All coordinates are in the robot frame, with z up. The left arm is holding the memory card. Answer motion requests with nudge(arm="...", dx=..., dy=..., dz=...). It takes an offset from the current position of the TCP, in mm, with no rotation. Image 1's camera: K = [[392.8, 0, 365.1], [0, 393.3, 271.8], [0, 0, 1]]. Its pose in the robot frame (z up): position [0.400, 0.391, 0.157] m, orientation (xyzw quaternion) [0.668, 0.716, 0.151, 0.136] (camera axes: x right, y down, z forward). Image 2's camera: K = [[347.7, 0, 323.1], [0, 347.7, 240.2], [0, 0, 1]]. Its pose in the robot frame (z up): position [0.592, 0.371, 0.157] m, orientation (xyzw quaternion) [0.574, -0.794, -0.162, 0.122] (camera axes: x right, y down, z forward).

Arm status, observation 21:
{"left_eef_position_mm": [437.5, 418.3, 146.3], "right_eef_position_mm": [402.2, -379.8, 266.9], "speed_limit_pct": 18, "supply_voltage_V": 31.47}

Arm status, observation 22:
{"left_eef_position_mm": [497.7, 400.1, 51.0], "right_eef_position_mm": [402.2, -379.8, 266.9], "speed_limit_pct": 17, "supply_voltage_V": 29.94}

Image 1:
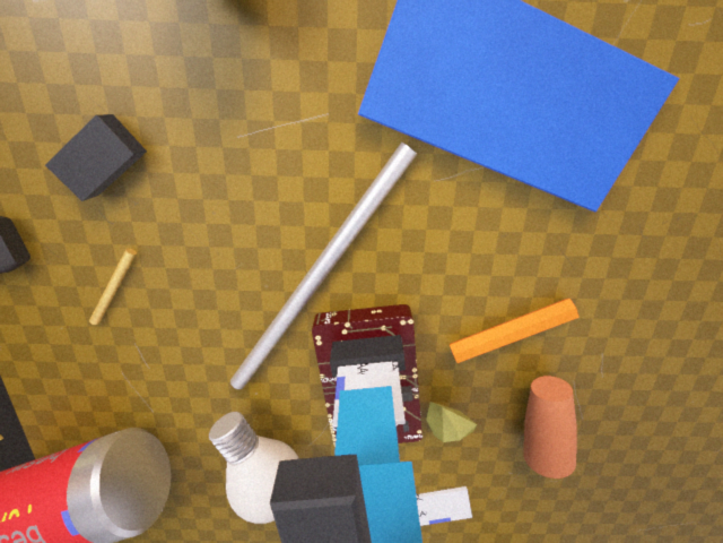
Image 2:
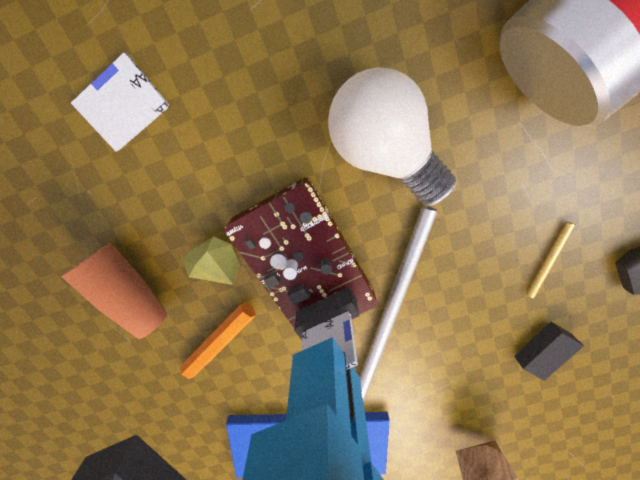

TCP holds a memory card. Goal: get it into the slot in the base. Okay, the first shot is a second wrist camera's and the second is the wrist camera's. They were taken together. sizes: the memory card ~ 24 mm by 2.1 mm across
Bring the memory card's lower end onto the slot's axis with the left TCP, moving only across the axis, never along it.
nudge(arm="left", dx=0.0, dy=0.0, dz=0.0)
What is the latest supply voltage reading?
29.94 V
